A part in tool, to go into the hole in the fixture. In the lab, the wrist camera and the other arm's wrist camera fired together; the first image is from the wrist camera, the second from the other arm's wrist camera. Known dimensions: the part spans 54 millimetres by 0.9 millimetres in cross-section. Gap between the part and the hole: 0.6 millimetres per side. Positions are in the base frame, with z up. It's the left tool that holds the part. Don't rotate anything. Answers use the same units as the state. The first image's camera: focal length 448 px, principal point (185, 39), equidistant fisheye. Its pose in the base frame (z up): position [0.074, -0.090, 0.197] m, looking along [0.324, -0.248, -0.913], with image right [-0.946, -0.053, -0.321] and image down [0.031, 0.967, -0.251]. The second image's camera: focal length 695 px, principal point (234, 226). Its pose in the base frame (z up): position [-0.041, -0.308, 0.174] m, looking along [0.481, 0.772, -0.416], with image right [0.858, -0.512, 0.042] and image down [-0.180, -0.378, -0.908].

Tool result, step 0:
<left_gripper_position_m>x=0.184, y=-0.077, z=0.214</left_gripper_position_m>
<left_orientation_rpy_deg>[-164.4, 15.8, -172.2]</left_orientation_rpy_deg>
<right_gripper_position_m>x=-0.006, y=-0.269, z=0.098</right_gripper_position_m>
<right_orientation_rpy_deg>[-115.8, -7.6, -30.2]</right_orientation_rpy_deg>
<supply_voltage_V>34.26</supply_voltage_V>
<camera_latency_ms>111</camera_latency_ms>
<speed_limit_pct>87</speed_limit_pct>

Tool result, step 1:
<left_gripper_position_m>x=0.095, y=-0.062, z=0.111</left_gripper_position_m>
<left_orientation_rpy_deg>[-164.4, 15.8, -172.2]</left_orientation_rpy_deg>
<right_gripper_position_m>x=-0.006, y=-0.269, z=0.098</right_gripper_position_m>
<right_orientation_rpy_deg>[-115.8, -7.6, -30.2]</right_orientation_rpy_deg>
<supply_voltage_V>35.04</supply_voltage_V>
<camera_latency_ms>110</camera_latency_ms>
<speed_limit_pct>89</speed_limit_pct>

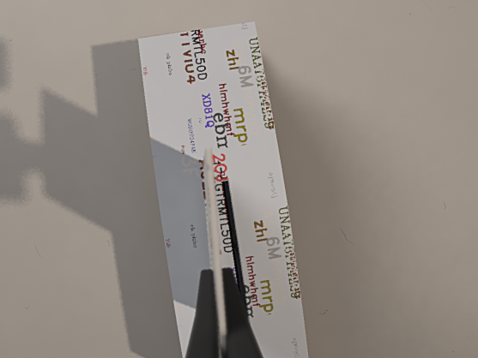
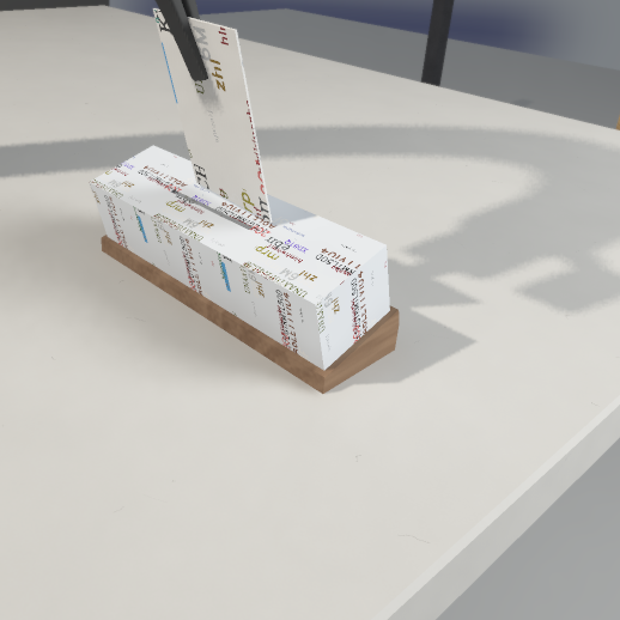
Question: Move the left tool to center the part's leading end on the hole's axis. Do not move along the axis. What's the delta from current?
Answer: x=-0.009, y=0.006, z=-0.002

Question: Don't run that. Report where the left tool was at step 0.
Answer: x=0.184, y=-0.077, z=0.214

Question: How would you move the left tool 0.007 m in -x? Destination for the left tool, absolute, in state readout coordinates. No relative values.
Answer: x=0.088, y=-0.062, z=0.111
